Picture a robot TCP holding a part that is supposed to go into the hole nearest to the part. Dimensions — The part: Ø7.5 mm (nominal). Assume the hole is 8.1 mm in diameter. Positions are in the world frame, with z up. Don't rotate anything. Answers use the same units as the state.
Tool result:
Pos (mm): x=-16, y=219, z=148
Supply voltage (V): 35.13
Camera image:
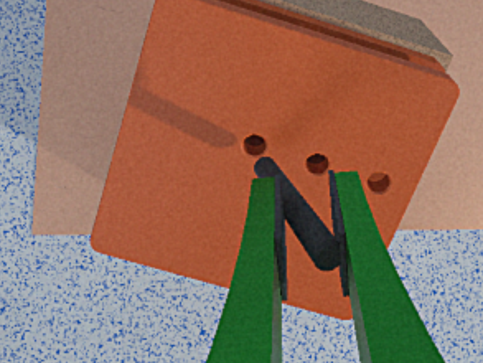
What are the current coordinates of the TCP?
x=-16, y=219, z=148
